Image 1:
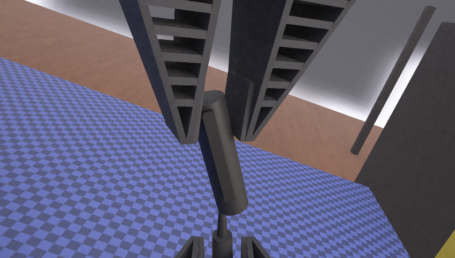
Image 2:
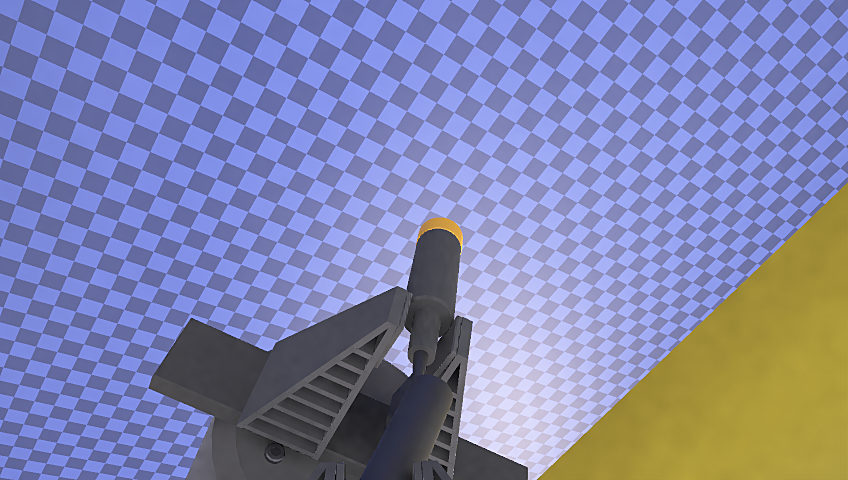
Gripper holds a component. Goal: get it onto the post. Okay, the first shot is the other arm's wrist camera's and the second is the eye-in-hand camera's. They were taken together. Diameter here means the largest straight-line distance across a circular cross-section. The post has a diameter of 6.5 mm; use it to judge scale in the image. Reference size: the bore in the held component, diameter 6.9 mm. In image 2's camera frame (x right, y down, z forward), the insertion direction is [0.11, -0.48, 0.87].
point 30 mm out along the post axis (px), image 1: (221, 110)
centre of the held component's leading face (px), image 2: (431, 392)
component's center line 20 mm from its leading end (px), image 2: (396, 466)
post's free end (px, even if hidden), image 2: (416, 384)
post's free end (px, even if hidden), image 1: (222, 209)
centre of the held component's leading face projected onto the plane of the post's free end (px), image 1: (233, 208)
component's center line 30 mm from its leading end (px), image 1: (209, 111)
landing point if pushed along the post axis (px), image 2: (431, 388)
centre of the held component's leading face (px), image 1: (233, 205)
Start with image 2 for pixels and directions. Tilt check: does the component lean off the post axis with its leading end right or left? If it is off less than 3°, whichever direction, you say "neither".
right
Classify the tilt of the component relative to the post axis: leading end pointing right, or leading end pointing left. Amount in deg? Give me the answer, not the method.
right, 12.4°
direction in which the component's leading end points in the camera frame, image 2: [0.32, -0.43, 0.84]
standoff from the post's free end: 1.0 mm
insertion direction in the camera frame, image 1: [0.01, 0.92, 0.40]
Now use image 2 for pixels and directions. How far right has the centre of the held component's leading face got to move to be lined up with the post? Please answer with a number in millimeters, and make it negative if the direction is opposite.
-3.2
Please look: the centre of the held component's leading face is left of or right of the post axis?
right
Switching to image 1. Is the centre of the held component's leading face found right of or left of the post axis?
right
